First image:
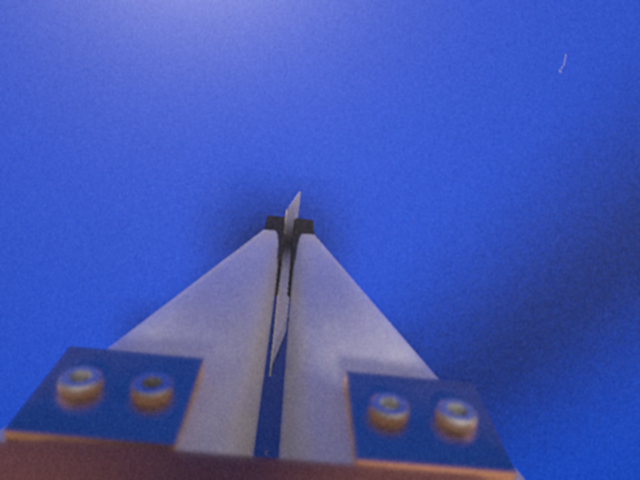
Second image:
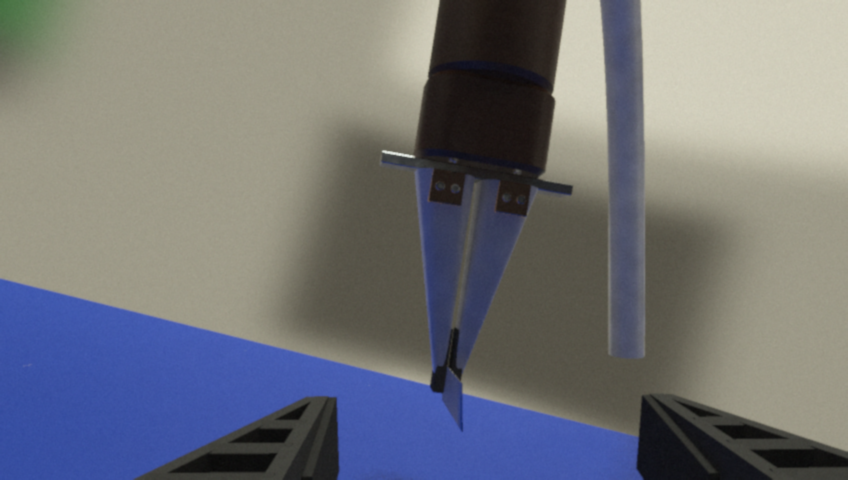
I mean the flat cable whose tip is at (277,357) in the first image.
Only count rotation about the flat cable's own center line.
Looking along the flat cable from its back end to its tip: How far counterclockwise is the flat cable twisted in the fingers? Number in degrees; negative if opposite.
-9.0
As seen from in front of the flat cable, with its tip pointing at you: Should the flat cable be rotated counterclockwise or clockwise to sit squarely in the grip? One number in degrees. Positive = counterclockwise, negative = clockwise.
-9.0
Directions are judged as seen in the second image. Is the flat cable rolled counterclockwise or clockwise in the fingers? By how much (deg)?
9.0° counterclockwise
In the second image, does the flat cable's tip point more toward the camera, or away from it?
toward
